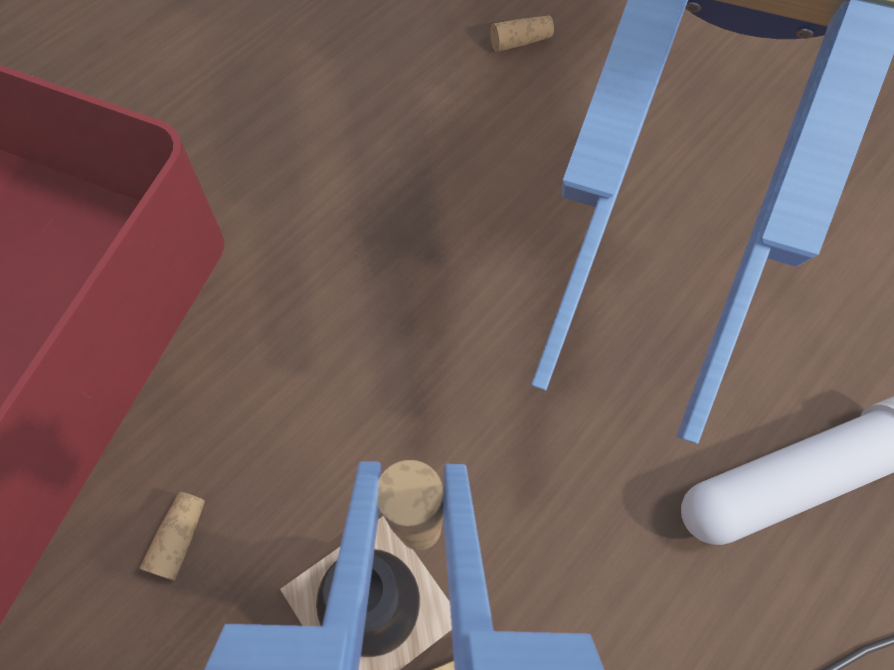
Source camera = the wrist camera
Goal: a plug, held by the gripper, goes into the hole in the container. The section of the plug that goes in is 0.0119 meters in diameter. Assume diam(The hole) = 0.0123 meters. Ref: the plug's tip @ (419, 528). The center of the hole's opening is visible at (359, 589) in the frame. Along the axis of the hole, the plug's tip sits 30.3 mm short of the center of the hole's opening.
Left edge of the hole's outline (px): (335, 589)
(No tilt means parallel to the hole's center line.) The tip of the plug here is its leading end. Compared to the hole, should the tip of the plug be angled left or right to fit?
Left.
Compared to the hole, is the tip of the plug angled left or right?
Right.
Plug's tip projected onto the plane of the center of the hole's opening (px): (417, 548)
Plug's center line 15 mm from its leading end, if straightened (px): (420, 516)
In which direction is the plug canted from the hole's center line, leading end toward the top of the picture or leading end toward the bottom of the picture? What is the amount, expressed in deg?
4.0° down
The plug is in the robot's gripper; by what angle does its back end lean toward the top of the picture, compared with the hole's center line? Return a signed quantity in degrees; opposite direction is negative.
4.0
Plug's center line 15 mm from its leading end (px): (414, 511)
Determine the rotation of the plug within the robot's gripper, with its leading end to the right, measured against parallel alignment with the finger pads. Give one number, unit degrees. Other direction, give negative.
4.9
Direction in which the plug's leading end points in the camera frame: [0.07, 0.44, 0.90]
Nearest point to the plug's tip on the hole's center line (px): (350, 576)
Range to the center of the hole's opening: 18.6 cm
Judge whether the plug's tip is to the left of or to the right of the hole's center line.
Right
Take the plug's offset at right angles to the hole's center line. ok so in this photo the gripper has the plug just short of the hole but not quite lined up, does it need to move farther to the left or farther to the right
farther to the left
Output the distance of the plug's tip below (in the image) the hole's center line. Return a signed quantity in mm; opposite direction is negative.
-10.4
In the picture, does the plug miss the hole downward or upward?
It misses upward in the picture.
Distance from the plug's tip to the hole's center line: 18.4 mm
